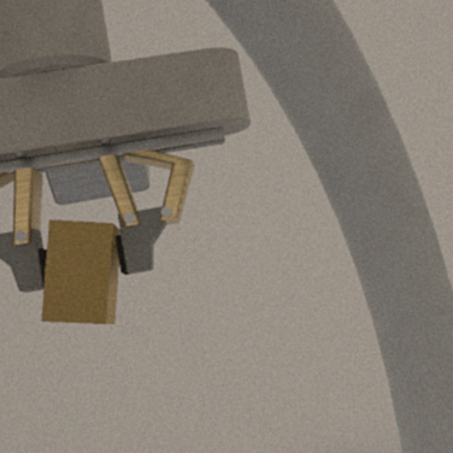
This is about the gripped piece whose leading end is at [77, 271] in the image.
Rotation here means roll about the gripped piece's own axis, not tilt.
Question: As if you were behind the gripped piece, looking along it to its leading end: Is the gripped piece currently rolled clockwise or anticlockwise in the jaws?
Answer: Anticlockwise
